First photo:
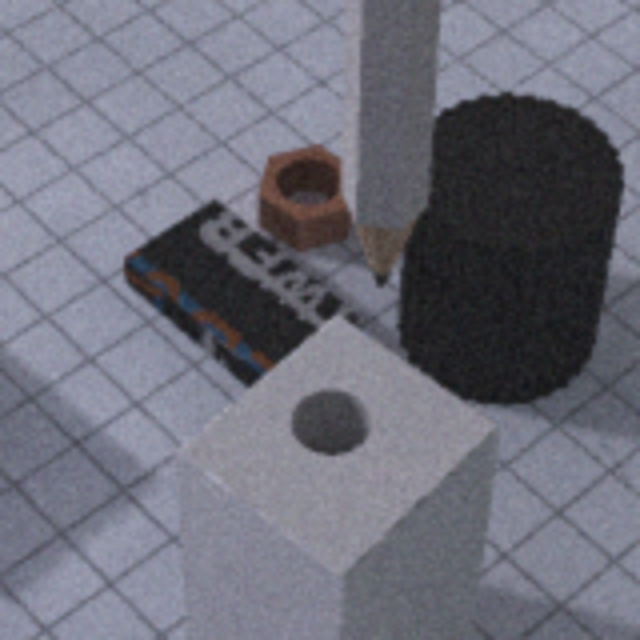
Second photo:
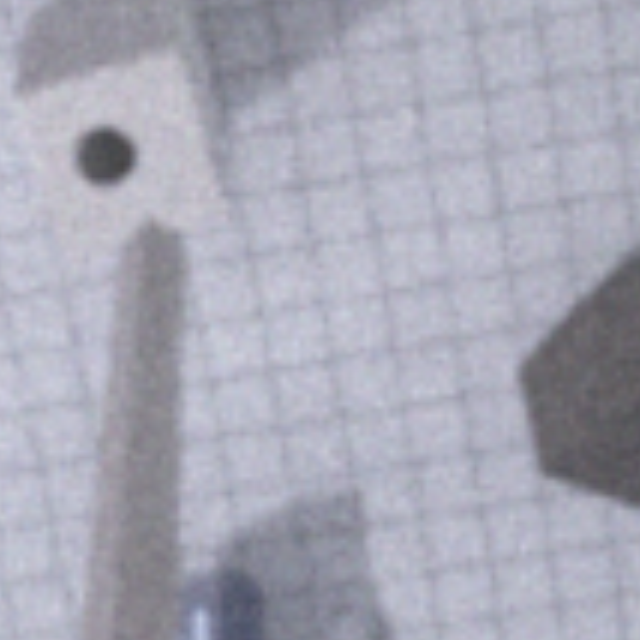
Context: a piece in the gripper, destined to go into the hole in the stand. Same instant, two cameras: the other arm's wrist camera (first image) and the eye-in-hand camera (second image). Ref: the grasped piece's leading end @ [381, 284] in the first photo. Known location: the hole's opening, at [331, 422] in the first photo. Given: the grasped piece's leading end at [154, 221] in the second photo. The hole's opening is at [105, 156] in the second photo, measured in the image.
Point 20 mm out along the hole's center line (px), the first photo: [335, 296]
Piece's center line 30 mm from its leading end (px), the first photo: [391, 39]
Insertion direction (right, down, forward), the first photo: [-0.06, 0.66, 0.75]
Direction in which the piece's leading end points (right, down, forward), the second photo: [0.03, -0.30, 0.95]
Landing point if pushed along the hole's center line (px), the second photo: [155, 152]
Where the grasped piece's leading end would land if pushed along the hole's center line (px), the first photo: [370, 463]

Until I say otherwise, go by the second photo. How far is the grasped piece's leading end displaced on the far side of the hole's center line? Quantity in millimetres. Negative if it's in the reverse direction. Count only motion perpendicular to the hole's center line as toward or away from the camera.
-1.0

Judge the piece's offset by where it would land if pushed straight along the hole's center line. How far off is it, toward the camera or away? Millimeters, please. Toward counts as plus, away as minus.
+1.0 mm

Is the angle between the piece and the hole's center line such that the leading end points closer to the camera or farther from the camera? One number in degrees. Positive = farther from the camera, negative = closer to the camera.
0
